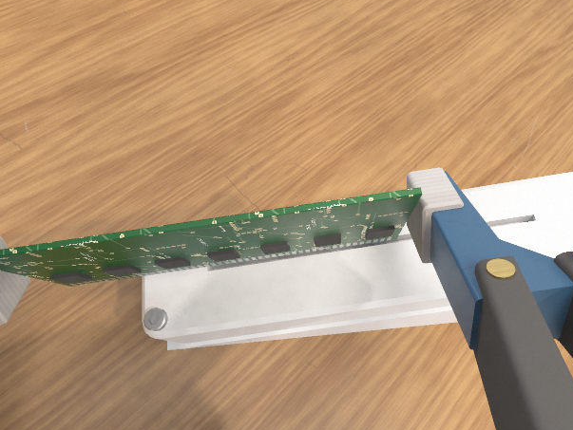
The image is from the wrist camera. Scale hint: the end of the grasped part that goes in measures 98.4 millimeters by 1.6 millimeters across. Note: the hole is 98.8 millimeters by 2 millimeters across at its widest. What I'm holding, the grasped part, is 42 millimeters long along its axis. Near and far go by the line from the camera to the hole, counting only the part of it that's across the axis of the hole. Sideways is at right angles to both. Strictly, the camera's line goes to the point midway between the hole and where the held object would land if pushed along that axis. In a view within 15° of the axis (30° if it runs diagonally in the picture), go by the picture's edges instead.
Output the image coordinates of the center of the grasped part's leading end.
x=232, y=260
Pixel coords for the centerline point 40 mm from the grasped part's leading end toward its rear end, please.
x=192, y=227
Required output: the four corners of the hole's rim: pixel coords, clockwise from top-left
x=214, y=264, x=526, y=215, x=528, y=221, x=214, y=270
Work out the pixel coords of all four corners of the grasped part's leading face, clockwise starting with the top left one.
x=79, y=280, x=386, y=235, x=387, y=240, x=79, y=285
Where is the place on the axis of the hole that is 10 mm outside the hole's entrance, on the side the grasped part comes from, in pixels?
x=366, y=233
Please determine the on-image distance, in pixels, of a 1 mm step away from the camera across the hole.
3.3
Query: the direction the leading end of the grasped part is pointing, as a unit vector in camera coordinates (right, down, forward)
[0.07, 0.28, 0.96]
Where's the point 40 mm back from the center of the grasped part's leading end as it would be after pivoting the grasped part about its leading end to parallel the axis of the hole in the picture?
x=181, y=217
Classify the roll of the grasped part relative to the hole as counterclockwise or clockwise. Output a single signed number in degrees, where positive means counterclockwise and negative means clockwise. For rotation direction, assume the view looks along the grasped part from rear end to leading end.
0
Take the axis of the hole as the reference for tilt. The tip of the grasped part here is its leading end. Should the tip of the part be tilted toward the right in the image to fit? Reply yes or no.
yes
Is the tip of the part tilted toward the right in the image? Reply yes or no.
no
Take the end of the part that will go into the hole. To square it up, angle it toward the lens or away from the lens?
Toward the lens
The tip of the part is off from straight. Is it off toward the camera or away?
away
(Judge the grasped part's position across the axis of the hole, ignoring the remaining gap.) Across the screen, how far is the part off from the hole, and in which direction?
37.7 mm to the left
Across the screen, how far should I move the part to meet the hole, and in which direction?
37.7 mm to the right
